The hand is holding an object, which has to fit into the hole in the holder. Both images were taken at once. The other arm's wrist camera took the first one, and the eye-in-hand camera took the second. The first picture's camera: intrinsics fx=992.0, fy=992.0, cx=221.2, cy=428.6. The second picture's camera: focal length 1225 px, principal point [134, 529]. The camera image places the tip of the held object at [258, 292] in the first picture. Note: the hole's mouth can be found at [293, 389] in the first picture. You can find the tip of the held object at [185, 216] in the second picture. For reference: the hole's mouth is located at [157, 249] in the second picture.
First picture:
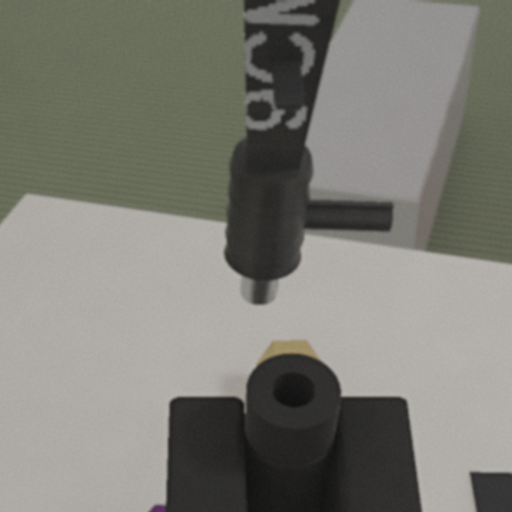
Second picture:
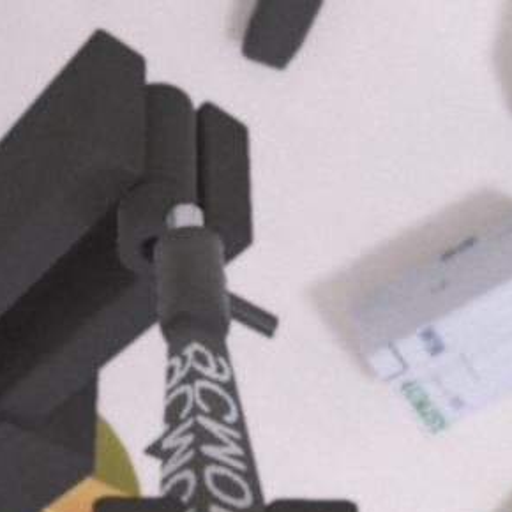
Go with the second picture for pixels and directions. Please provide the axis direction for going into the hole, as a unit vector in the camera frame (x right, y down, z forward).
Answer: [0.01, -0.85, 0.53]
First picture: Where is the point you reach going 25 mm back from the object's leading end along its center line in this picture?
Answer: [282, 56]
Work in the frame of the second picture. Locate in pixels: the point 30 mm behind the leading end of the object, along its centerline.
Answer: [206, 447]
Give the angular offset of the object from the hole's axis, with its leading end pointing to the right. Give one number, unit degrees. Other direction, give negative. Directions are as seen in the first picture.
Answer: -2.1
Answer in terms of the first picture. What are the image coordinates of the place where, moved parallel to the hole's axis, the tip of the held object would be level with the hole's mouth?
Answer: [257, 320]
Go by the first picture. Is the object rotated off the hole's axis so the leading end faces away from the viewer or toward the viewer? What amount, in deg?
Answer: Toward, 2.7 degrees
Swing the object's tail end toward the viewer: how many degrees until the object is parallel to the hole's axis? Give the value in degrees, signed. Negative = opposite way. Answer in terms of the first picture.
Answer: 2.7
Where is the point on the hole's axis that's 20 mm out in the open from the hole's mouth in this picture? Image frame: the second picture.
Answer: [156, 389]
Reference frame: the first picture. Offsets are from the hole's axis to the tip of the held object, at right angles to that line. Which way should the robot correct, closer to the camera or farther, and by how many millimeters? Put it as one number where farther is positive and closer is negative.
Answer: -8.4 mm
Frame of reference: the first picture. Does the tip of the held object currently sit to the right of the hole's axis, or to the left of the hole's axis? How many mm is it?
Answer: Left, 4.0 mm
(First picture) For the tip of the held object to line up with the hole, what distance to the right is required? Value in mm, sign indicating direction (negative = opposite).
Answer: 4.0
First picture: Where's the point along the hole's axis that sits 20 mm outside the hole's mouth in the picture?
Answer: [309, 233]
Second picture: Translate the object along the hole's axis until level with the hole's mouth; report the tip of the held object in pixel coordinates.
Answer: [184, 190]
